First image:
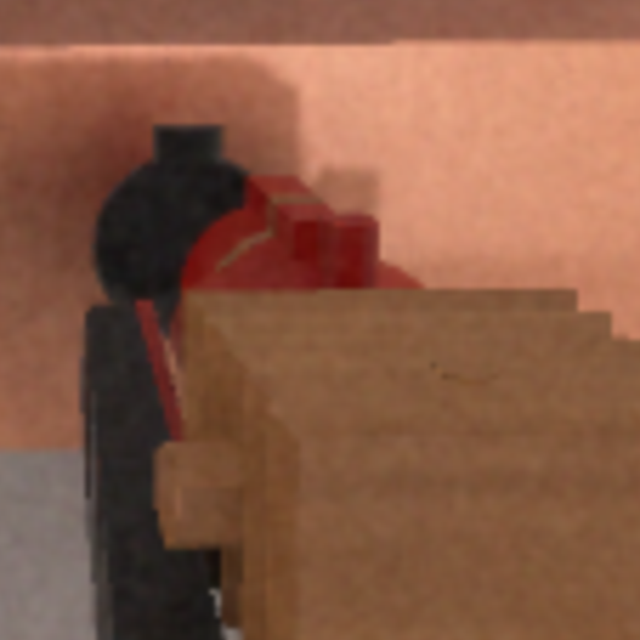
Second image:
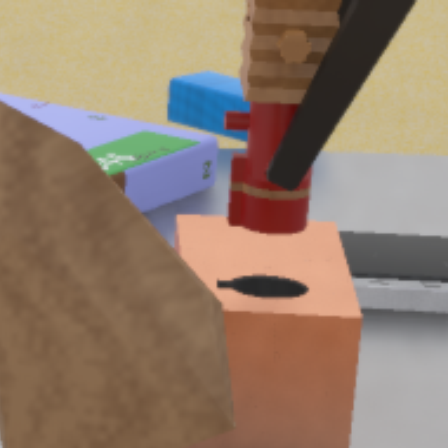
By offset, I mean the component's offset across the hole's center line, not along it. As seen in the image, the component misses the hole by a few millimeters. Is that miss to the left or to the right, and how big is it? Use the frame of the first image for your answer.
To the right, 3.8 mm
